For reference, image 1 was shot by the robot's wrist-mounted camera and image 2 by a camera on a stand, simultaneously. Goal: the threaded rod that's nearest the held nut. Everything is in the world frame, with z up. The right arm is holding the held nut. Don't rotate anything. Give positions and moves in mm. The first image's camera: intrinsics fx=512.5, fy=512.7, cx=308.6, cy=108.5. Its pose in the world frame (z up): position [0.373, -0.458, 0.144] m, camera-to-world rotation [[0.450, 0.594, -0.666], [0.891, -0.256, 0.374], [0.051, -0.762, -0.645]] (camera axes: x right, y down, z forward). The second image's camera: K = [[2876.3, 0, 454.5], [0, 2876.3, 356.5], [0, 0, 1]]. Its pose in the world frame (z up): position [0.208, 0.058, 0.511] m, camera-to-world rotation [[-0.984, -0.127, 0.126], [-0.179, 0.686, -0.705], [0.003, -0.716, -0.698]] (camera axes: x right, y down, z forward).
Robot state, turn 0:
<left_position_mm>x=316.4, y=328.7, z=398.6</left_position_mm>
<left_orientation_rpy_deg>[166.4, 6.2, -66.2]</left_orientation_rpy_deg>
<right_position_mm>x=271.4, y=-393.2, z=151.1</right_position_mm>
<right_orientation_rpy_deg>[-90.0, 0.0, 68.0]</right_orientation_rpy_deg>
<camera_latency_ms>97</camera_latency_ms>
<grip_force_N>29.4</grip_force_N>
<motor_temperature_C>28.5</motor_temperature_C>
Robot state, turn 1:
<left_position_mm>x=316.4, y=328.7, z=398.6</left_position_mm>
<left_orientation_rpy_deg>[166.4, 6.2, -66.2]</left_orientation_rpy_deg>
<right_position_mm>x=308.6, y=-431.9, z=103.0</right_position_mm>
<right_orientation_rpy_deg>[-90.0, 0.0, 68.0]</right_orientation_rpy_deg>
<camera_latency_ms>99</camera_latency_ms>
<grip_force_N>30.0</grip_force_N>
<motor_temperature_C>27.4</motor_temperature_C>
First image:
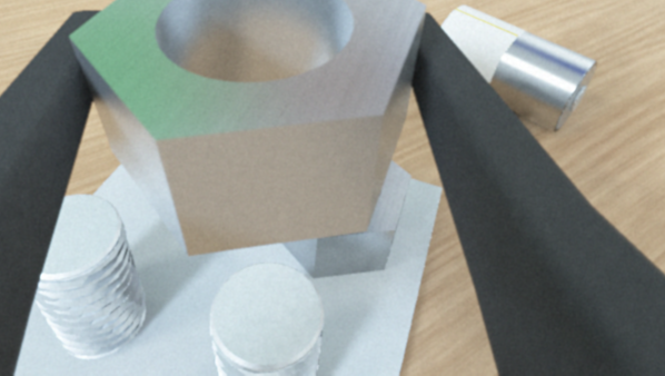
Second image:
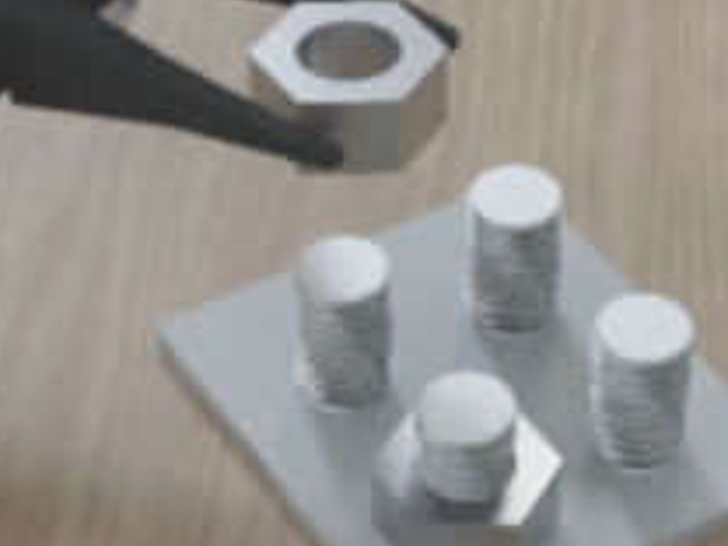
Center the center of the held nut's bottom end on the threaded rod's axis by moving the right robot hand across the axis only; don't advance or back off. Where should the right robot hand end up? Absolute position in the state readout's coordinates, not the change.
x=311.8, y=-432.9, z=103.0
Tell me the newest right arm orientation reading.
[-90.0, 0.0, 68.0]
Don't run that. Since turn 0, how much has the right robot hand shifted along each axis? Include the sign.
x=37.2, y=-38.7, z=-48.1
